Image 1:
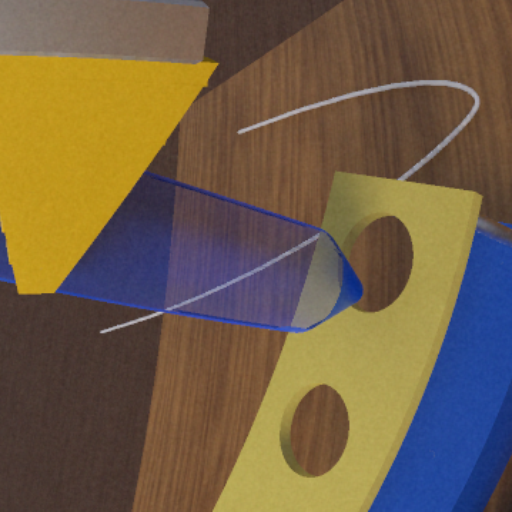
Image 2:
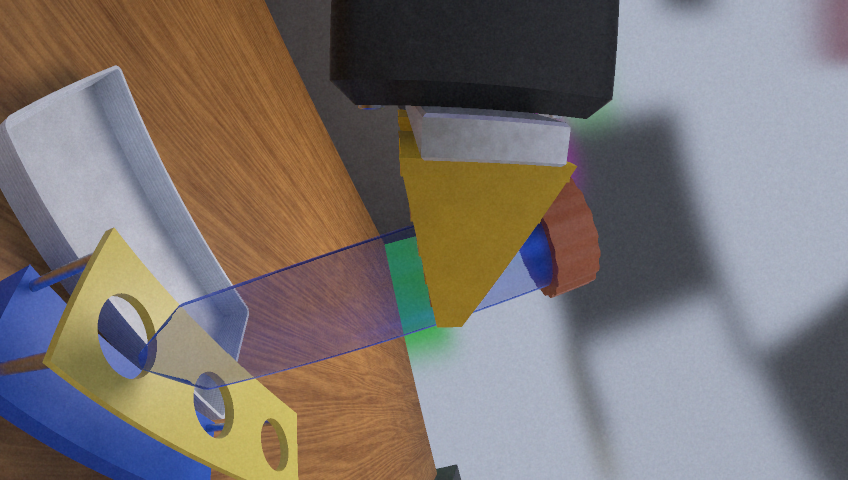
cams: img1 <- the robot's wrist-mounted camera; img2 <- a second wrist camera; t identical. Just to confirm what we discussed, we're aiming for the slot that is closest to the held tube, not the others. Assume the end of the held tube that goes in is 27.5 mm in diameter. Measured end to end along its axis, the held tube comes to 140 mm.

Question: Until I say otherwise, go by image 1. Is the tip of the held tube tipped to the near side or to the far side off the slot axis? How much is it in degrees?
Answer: 4 degrees to the far side
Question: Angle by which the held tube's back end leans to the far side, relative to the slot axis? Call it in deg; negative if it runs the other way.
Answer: -4
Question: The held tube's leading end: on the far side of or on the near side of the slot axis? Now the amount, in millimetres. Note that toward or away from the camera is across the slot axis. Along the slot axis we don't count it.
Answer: 4.4 mm to the far side
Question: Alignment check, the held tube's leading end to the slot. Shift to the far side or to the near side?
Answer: near side
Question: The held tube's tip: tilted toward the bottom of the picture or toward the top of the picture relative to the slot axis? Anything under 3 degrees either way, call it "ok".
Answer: ok
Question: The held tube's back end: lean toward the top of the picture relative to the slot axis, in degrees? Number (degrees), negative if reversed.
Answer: 1
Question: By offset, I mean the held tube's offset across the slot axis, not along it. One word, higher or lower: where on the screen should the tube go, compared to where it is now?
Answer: higher
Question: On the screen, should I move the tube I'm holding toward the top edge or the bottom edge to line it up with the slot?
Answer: top
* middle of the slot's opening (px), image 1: (373, 262)
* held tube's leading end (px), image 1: (353, 291)
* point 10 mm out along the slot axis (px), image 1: (352, 256)
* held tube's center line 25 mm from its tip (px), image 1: (300, 278)
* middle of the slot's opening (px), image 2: (129, 335)
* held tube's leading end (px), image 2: (145, 361)
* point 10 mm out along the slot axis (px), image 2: (148, 331)
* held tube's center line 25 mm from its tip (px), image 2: (199, 345)
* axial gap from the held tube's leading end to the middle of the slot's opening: 0.4 mm
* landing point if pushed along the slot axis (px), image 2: (144, 361)
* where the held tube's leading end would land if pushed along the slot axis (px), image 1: (354, 291)
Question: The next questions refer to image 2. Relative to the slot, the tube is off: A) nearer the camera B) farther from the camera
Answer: B
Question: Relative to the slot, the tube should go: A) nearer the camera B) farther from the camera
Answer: A
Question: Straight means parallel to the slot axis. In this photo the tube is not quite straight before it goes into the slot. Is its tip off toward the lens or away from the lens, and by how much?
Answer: Toward the lens, 2°
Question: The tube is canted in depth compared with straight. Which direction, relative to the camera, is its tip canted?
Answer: Toward the camera
